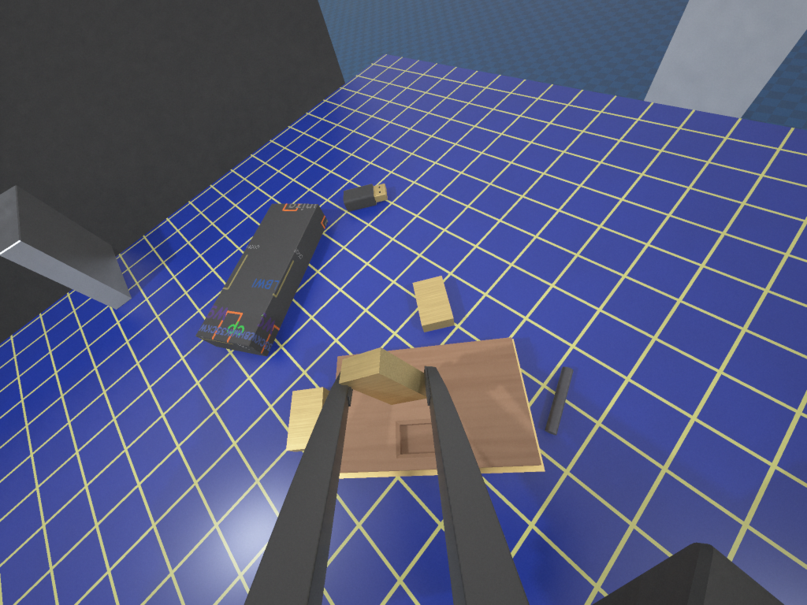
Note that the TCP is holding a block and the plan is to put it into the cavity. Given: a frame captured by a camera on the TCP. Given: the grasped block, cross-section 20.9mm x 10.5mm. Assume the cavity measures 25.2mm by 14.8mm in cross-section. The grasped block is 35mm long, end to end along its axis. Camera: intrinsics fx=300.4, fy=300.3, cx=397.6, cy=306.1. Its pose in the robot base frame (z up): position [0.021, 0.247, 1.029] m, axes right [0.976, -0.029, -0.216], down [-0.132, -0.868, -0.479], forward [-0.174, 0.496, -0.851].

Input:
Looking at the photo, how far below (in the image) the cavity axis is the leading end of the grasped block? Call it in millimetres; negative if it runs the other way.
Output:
-17
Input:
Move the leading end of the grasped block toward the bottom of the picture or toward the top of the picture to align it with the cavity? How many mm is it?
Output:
down, 17 mm
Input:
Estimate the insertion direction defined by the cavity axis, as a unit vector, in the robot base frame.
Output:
[0.00, 0.00, -1.00]
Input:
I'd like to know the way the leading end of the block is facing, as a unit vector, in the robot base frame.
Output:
[0.41, -0.10, -0.91]
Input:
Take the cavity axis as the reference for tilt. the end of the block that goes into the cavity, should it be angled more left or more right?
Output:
left
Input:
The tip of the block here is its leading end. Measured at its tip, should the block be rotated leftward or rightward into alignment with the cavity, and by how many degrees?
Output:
Leftward, 24°
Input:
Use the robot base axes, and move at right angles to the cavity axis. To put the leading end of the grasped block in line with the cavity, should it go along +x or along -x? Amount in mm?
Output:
0 mm
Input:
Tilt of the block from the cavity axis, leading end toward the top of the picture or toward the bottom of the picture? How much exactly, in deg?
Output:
down, 5°
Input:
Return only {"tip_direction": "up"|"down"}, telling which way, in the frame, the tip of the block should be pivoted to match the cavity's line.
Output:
{"tip_direction": "up"}
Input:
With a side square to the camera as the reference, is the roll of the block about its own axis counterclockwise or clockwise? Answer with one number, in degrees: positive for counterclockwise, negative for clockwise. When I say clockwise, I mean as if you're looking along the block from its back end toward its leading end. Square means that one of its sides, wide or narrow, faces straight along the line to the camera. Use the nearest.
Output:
+30
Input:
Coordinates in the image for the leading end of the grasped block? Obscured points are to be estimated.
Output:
(409, 390)
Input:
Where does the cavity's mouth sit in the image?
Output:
(422, 437)
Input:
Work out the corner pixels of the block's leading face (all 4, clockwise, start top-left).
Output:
(392, 383), (428, 375), (428, 398), (391, 405)
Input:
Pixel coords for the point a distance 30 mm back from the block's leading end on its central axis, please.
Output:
(367, 369)
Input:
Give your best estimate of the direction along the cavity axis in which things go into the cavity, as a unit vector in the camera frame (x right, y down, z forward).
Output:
[0.22, 0.48, 0.85]
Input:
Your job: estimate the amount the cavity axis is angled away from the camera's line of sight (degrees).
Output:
10°
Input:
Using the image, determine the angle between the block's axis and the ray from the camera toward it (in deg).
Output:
39°
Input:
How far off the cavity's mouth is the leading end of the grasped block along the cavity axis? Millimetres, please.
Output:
Can't tell exactly when looking along the axis: probably 19 to 37 mm. A look from the side would settle it.
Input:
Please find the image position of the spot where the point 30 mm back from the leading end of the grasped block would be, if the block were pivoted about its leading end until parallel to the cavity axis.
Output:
(395, 371)
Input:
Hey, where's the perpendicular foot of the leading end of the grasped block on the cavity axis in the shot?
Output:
(412, 430)
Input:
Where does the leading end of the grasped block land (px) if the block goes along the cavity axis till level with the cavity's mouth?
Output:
(419, 403)
